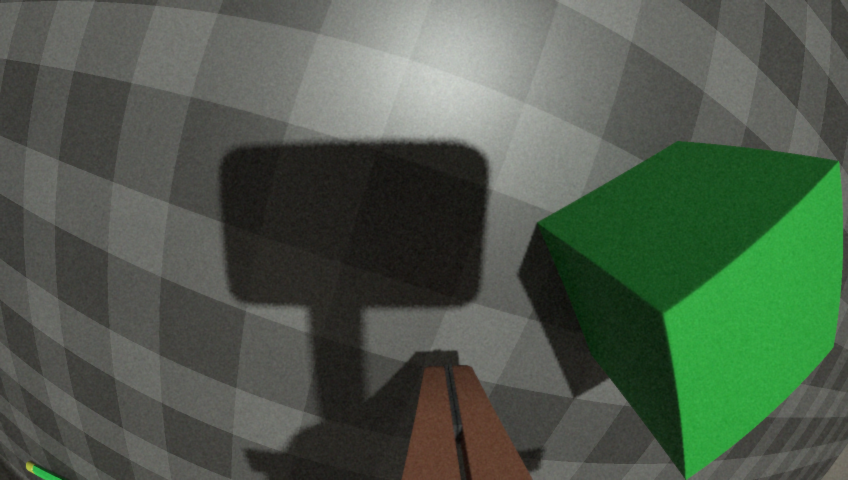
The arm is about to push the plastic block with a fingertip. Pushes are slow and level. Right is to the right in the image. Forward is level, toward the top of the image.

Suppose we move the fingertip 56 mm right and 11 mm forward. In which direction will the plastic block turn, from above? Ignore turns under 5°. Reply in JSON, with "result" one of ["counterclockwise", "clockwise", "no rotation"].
{"result": "counterclockwise"}
